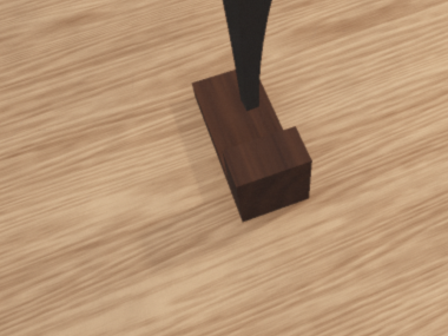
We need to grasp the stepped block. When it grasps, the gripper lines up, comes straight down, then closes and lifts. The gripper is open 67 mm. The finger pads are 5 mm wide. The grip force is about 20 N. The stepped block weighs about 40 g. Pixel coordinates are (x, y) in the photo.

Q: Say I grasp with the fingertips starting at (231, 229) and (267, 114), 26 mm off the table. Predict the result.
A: It's held firmly, and lifts cleanly.
